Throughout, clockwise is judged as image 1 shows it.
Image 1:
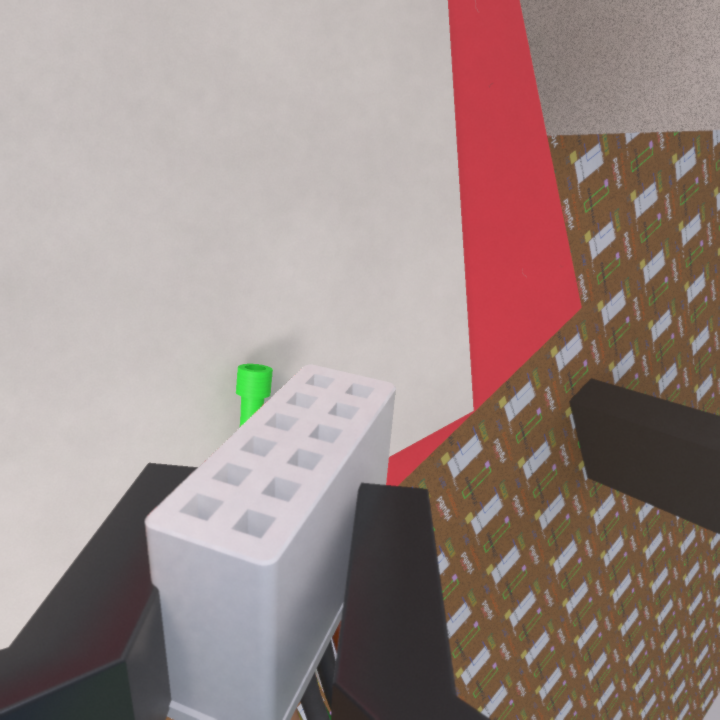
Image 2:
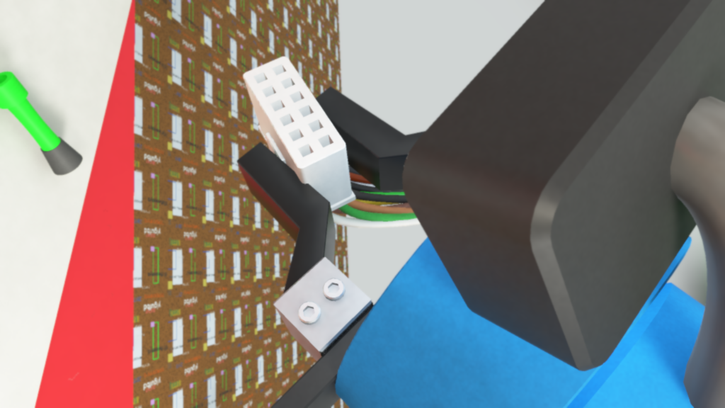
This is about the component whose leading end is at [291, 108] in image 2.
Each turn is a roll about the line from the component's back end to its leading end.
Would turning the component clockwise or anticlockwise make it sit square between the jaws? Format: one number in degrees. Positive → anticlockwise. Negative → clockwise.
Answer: +16
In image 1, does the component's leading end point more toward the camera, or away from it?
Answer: Toward
